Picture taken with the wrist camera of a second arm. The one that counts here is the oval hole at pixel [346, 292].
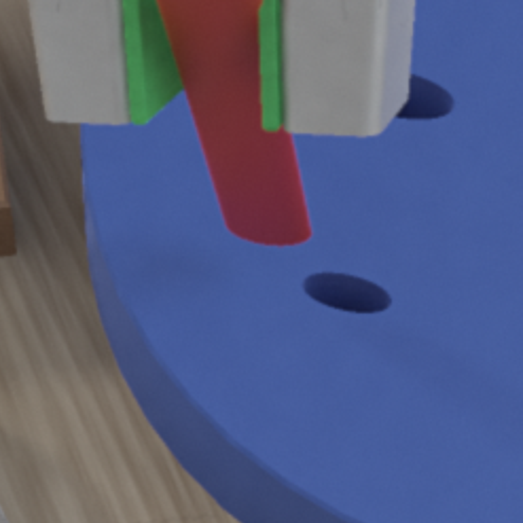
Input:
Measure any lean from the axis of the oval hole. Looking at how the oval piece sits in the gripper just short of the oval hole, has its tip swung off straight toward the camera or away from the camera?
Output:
Its tip has swung 5° away from the camera.

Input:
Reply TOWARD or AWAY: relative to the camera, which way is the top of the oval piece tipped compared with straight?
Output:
TOWARD

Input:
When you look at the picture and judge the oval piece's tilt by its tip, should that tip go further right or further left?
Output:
The tip should go further left.

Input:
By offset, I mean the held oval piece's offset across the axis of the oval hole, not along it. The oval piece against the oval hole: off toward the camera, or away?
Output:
away

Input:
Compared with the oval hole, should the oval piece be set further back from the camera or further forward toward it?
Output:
Further forward

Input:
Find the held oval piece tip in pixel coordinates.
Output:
(268, 228)

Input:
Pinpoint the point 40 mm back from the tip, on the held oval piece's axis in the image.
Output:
(219, 37)

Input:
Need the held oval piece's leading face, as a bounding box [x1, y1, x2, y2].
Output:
[225, 210, 311, 246]

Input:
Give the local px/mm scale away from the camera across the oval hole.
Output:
8.0

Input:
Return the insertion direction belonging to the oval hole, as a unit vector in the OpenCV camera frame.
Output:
[0.00, 0.36, 0.93]

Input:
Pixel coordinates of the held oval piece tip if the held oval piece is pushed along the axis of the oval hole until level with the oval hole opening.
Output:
(263, 265)

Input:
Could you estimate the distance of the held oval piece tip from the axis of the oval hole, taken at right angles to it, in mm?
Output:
9.9 mm
